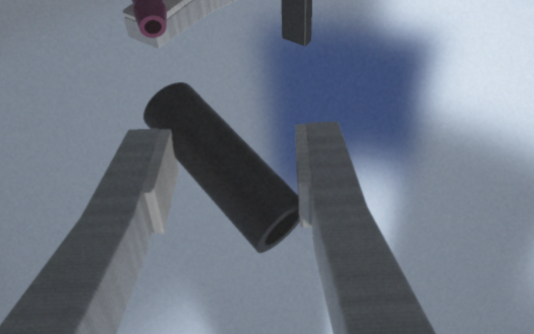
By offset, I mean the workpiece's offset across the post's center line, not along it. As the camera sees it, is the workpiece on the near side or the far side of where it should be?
the far side

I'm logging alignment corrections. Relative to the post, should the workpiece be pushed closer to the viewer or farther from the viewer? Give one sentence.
It should be pushed closer to the viewer.

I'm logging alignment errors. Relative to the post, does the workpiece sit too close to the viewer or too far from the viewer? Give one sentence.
It sits too far from the viewer.

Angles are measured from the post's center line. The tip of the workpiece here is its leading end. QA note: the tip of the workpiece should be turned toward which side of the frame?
Right

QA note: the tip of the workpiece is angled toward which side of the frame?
Left

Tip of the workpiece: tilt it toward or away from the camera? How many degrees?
Away, 8°

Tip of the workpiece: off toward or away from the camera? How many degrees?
Toward, 8°
